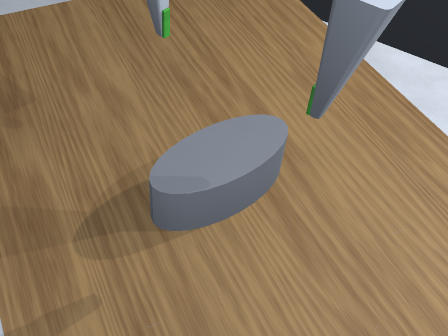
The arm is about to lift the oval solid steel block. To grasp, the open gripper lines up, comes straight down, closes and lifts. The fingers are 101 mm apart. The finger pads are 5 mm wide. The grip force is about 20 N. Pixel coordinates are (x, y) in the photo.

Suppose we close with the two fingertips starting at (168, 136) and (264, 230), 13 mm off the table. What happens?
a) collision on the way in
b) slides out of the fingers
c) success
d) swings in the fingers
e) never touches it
c
